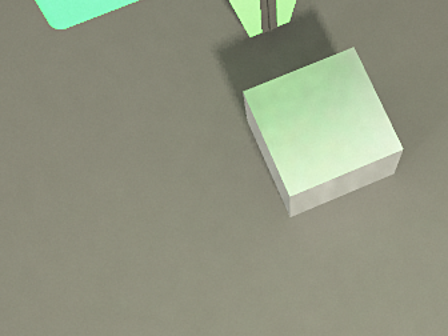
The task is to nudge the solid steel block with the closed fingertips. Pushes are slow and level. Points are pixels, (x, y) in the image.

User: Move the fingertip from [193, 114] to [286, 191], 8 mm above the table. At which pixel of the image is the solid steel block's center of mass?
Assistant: [321, 134]

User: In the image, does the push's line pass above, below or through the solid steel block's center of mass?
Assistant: Below it

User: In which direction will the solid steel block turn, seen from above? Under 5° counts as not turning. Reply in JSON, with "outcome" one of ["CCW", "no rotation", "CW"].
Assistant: {"outcome": "CCW"}
